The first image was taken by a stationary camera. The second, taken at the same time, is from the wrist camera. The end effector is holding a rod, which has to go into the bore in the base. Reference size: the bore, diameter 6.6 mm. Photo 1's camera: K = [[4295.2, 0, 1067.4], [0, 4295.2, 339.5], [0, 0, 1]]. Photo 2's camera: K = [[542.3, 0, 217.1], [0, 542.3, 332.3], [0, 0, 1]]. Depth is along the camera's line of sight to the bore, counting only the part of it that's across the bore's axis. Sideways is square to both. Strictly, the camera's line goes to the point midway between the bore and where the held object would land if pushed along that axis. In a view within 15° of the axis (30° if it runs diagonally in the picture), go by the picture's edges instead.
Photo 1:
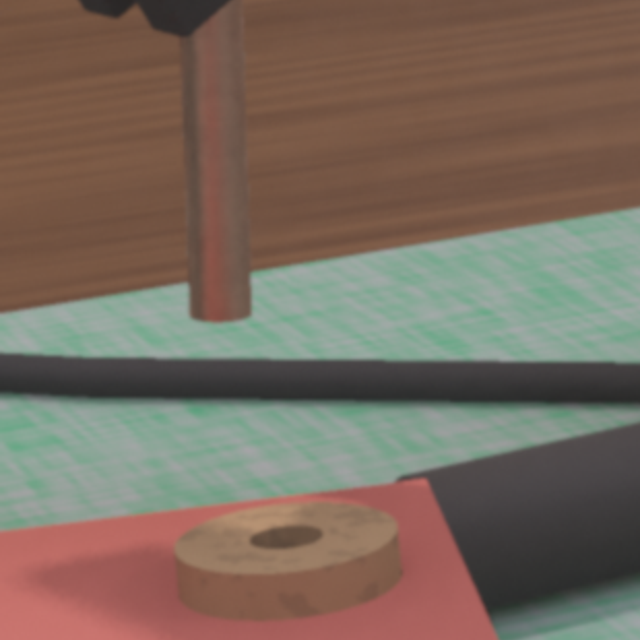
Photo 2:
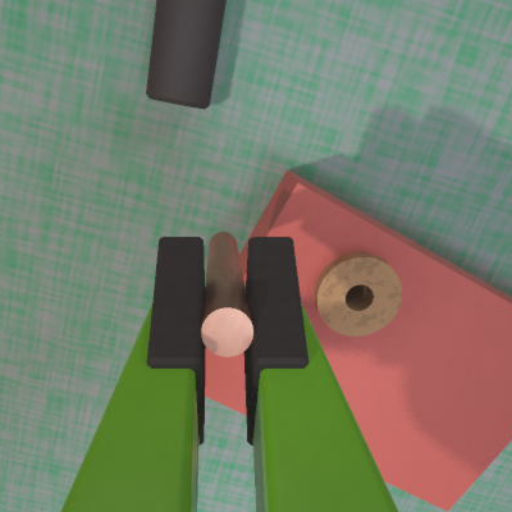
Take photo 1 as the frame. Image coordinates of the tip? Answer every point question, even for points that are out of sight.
(220, 314)
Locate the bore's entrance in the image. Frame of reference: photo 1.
(286, 537)
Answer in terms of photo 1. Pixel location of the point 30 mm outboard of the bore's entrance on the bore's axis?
(253, 212)
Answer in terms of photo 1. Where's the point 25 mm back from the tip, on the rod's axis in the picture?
(212, 59)
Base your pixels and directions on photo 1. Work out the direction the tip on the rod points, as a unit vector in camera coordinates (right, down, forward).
[-0.02, 0.97, 0.26]
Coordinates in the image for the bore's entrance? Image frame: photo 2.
(359, 297)
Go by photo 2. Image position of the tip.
(223, 246)
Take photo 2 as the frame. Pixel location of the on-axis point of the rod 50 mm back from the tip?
(226, 323)
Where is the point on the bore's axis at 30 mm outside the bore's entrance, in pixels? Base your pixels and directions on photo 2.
(394, 352)
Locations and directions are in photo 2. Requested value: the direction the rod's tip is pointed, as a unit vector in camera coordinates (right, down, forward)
[0.00, -0.33, 0.94]
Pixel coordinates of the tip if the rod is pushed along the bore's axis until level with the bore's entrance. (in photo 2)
(223, 233)
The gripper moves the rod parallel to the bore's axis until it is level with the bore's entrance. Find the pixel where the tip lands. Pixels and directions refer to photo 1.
(232, 429)
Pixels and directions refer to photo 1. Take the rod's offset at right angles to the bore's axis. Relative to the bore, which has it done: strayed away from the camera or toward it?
away
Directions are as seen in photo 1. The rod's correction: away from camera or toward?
Toward the camera.
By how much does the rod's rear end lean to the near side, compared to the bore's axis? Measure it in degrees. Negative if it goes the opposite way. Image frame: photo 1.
-1
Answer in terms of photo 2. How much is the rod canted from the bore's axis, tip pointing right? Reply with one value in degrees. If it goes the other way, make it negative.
-3
